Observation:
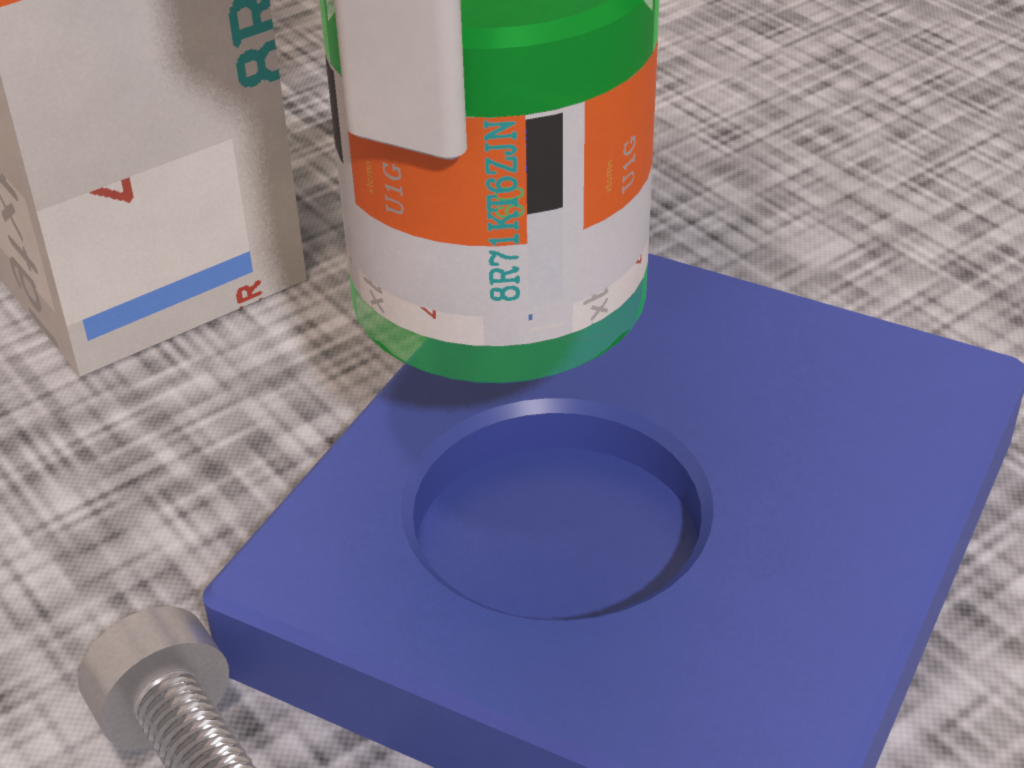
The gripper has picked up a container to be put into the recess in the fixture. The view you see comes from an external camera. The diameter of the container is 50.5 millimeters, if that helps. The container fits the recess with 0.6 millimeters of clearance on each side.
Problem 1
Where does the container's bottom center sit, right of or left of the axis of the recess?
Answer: Left
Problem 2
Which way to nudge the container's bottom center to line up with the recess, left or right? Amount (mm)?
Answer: Right, 9.5 mm
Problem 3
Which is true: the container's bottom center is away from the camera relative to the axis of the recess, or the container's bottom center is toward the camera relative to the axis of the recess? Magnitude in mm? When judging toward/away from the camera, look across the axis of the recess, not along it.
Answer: Away, 16.4 mm
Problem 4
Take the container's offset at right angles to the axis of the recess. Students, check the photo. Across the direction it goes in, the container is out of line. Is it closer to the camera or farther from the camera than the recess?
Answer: Farther
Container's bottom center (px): [499, 295]
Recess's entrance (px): [556, 501]
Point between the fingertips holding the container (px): [494, 54]
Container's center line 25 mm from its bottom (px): [495, 173]
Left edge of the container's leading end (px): [365, 297]
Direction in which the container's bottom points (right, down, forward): [0.02, 0.76, 0.65]
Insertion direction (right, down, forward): [0.02, 0.76, 0.65]
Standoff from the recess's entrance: 33.9 mm
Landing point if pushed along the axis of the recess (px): [503, 439]
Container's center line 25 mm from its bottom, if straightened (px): [495, 173]
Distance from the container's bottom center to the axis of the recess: 18.9 mm
